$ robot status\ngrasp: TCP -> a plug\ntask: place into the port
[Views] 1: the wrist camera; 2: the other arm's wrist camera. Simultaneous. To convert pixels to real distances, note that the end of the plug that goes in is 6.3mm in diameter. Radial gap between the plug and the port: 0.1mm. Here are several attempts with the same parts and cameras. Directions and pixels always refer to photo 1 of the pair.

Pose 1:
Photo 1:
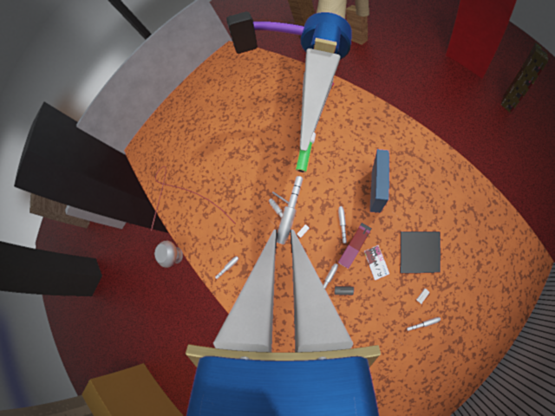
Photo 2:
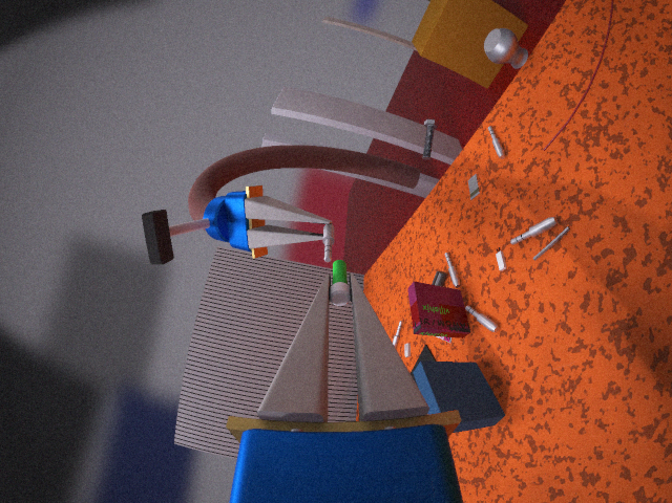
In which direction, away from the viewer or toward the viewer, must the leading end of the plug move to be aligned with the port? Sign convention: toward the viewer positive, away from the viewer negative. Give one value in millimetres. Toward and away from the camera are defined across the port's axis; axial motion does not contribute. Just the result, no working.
-9.3

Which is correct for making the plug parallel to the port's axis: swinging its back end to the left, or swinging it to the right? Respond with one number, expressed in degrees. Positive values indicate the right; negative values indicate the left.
+3.9

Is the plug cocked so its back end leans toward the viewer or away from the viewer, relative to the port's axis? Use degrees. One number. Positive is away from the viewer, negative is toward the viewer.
-0.1
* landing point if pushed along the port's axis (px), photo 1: [301, 167]
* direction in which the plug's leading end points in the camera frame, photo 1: [0.28, -0.95, 0.12]

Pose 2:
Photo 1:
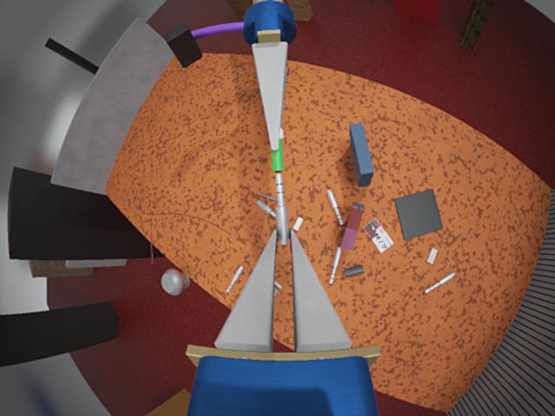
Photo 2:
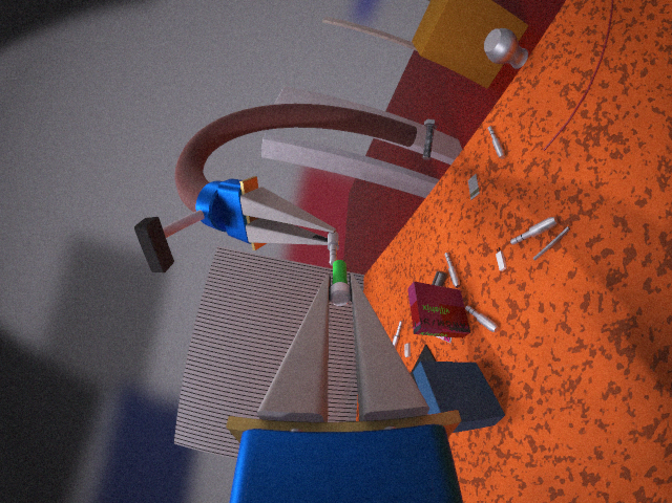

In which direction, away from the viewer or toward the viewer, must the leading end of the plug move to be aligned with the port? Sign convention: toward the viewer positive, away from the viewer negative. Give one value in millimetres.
-4.9

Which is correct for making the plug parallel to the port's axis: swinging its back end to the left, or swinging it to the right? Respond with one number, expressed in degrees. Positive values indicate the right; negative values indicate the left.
-2.0

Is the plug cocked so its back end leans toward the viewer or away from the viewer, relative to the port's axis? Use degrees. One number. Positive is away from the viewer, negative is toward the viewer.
-0.7
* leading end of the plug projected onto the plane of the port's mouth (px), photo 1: [278, 170]
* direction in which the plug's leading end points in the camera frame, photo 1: [-0.09, -0.99, 0.09]

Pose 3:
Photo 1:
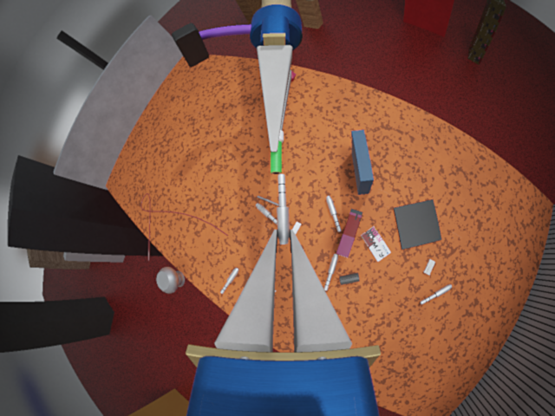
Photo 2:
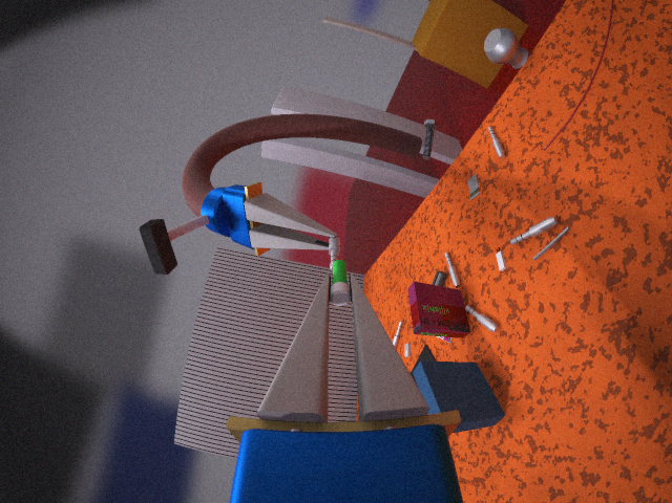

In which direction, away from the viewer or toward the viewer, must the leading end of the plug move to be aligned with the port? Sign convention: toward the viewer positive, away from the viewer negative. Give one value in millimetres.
-4.4

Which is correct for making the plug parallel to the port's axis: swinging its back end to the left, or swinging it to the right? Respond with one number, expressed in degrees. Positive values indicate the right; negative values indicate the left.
-2.1

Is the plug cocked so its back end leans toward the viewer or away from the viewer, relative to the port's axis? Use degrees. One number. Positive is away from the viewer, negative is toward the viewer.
-0.1
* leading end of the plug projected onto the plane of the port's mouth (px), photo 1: [281, 171]
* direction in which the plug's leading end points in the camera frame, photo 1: [-0.04, -0.99, 0.11]

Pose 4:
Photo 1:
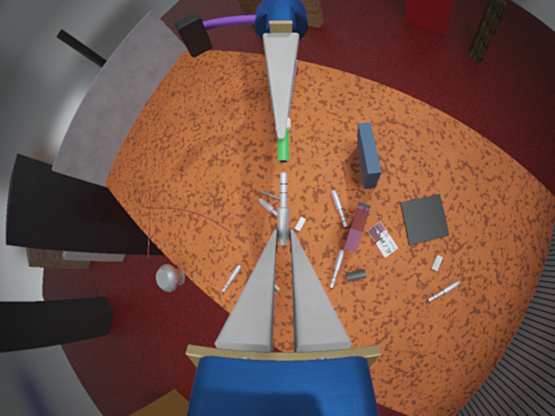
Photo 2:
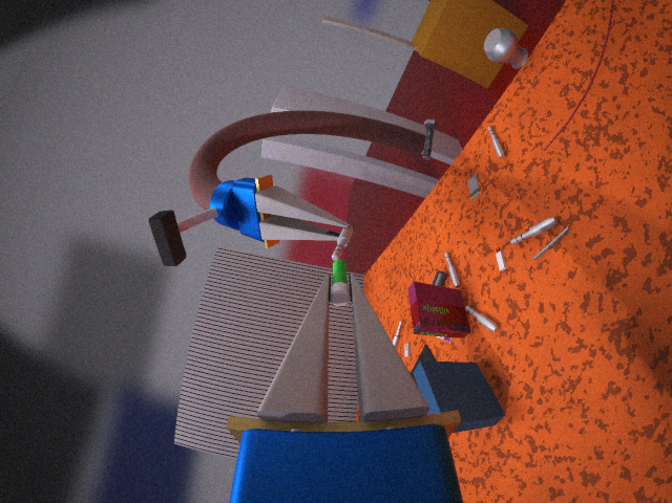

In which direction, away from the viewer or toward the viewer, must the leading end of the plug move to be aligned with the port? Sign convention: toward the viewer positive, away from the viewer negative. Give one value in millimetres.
-3.4

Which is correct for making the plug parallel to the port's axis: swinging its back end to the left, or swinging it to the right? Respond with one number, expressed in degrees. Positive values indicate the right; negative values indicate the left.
+0.2

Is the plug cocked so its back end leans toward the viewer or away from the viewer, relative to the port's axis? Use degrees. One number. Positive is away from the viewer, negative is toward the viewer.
+13.1
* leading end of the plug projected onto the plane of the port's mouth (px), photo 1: [283, 160]
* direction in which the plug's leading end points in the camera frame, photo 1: [0.00, -0.99, -0.12]

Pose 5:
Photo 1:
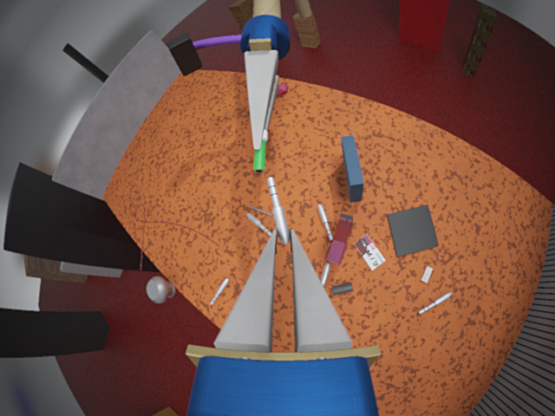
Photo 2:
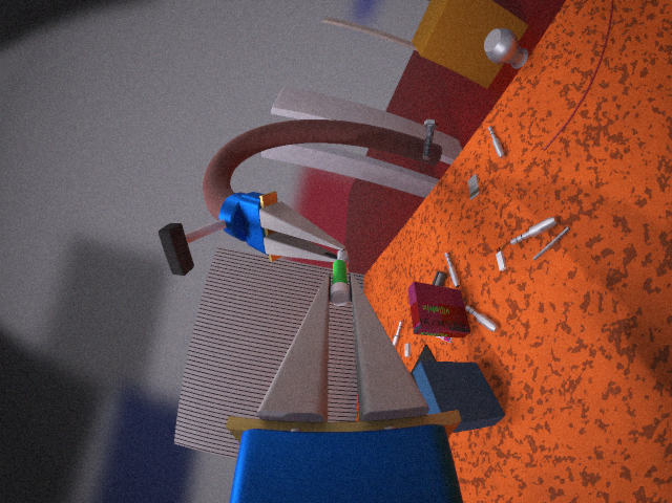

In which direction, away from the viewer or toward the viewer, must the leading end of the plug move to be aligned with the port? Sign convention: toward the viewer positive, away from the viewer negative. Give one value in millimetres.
+3.5

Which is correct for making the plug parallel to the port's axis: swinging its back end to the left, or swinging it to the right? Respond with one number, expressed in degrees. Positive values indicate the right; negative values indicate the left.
-13.7

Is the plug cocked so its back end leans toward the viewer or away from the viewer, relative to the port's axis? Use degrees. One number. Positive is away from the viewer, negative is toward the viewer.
-2.4
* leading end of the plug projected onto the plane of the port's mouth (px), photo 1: [270, 172]
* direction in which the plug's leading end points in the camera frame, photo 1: [-0.24, -0.95, 0.22]
